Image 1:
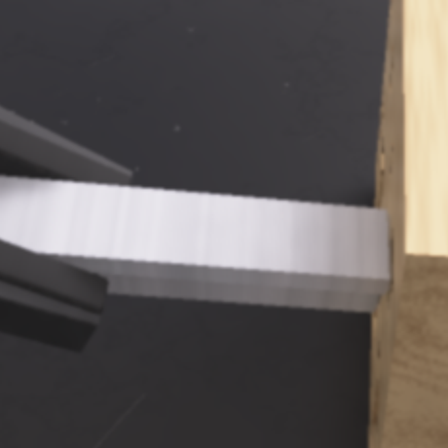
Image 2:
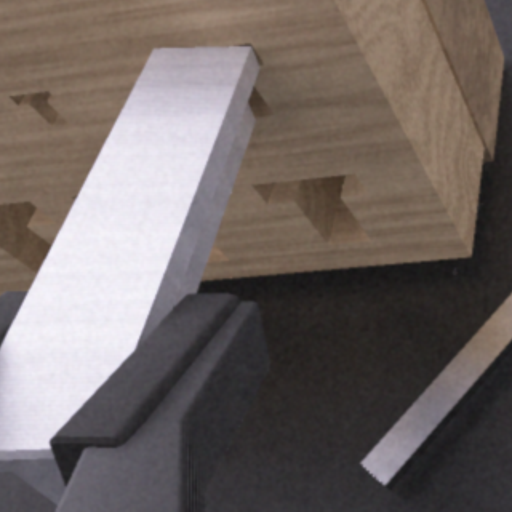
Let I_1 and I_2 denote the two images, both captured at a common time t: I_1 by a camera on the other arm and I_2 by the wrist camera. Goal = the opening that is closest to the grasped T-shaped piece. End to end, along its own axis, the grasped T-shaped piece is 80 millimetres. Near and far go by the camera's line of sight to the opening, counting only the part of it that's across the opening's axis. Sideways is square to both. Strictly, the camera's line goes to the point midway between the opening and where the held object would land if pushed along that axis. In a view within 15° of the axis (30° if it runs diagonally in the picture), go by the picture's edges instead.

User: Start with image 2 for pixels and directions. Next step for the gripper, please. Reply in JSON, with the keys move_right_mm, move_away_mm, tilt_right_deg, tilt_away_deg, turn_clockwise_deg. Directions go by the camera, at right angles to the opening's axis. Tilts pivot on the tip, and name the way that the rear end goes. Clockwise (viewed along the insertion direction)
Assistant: {"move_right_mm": 1.9, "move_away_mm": 0.8, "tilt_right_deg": 0, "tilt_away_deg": 6, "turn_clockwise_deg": -10}

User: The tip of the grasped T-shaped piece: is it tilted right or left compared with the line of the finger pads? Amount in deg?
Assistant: 2.9 degrees left
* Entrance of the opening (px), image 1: [389, 282]
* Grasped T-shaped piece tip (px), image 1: [384, 272]
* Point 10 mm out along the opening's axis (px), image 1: [341, 279]
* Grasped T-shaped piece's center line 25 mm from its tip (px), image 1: [261, 262]
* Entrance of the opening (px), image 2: [232, 85]
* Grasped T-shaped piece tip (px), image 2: [221, 83]
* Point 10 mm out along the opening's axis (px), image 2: [218, 123]
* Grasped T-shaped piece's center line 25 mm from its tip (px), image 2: [183, 177]
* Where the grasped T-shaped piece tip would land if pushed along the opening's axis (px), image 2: [223, 78]
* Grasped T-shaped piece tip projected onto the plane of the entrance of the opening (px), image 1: [390, 272]
